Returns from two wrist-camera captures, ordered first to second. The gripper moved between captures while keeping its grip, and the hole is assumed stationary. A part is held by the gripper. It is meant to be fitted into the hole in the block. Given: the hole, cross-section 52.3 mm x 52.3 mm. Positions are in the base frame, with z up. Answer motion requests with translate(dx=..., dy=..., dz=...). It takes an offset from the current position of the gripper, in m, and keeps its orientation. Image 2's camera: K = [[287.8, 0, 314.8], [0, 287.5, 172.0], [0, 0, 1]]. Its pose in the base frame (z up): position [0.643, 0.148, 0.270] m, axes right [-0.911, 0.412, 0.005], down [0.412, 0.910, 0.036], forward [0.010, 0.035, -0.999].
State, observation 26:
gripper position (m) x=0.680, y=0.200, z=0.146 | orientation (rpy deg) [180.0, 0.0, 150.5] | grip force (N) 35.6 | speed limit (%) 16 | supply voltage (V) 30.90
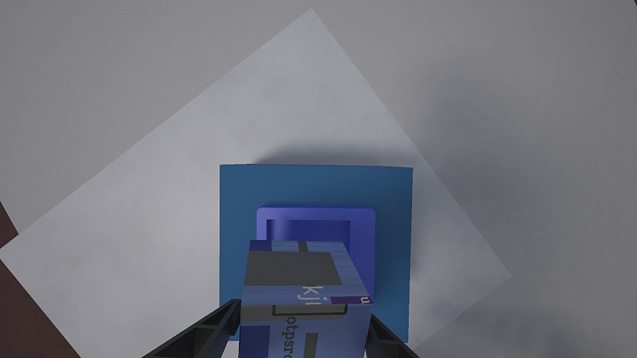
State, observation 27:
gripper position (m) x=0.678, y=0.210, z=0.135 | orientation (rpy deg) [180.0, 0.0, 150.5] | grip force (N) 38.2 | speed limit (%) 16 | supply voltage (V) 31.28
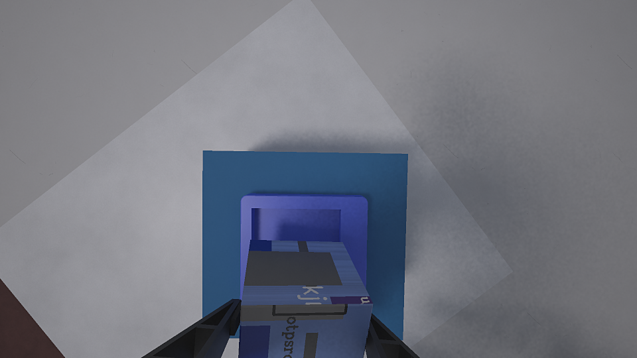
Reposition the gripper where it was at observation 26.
translate(dx=0.002, dy=-0.010, dz=0.011)
